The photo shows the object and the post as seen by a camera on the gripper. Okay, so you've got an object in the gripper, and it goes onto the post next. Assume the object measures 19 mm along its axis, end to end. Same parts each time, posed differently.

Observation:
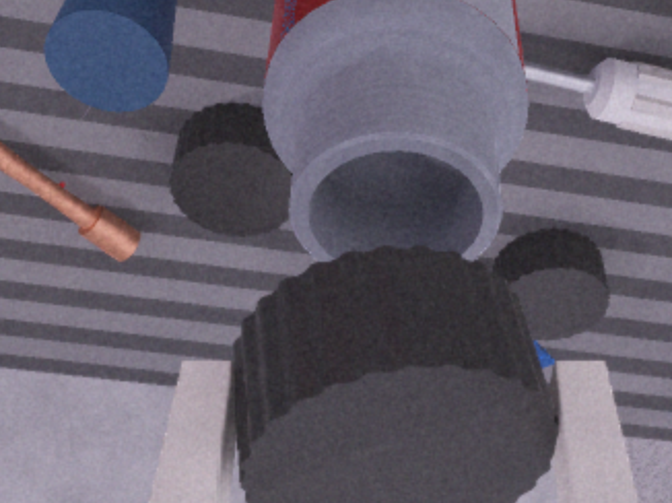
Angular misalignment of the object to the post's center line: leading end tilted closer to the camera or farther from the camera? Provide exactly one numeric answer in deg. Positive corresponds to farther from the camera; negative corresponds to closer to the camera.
1.8
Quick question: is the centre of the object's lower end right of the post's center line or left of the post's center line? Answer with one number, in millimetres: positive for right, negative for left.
-2
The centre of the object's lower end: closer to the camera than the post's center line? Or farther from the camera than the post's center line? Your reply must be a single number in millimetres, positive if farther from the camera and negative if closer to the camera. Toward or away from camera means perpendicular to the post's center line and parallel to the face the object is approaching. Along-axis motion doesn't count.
-3
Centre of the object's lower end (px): (380, 351)
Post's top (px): (395, 218)

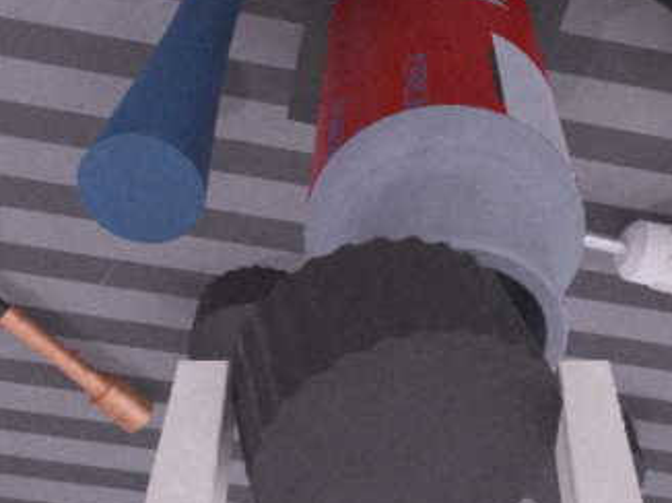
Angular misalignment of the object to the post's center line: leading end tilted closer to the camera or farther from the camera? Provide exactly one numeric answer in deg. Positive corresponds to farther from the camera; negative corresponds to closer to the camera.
-1.1
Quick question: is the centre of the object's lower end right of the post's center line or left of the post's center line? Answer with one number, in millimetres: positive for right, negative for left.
-11
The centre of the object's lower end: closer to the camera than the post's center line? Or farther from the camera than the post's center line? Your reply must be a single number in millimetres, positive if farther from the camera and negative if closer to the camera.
-3
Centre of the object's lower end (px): (374, 359)
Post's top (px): (451, 340)

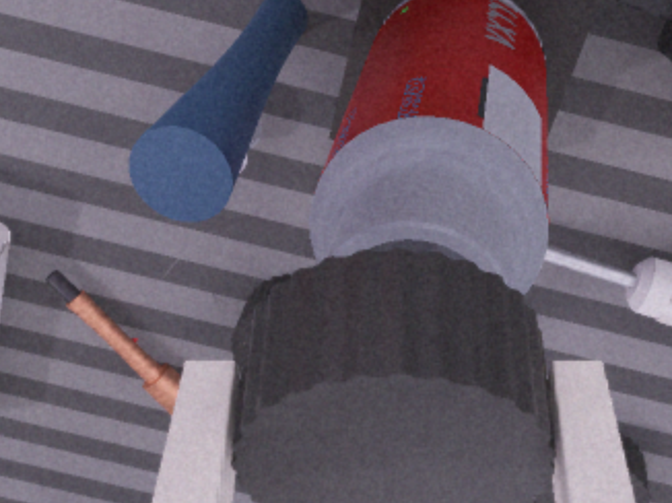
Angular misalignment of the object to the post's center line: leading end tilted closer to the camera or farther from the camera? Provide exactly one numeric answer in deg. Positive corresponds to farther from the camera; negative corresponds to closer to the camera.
-14.4
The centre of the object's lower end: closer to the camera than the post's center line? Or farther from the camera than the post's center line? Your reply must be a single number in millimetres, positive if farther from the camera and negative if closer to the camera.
-14
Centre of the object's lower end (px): (393, 349)
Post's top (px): (413, 309)

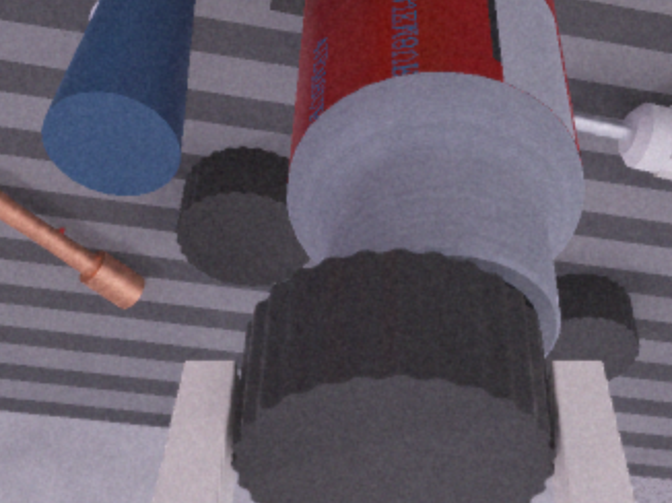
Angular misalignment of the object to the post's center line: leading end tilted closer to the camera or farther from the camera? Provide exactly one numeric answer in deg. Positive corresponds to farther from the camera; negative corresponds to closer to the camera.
0.0
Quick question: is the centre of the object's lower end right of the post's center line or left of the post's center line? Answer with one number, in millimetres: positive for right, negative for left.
-6
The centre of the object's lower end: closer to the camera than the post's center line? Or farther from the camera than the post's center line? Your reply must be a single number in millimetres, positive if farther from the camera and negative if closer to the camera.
-1
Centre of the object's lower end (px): (393, 349)
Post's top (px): (439, 334)

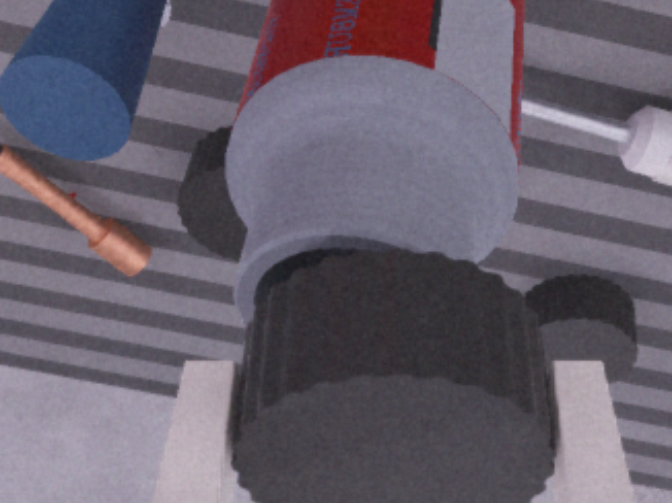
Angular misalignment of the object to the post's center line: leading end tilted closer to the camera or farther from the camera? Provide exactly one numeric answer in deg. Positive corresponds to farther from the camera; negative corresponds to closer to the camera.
1.4
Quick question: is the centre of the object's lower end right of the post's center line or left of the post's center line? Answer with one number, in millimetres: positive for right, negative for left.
6
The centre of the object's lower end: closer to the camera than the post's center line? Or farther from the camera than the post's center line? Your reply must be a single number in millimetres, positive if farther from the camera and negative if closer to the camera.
-1
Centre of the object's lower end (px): (393, 349)
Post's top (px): (350, 314)

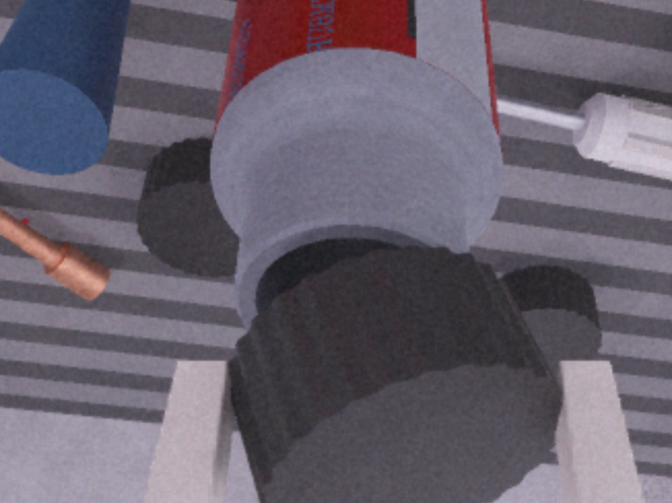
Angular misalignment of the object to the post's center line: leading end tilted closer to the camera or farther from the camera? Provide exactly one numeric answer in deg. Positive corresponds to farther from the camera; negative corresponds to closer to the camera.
-0.4
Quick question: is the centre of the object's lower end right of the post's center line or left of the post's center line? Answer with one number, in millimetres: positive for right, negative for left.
3
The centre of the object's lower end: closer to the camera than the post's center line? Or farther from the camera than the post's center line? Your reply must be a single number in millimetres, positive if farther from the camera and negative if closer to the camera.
0
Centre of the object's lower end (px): (372, 351)
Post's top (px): (352, 305)
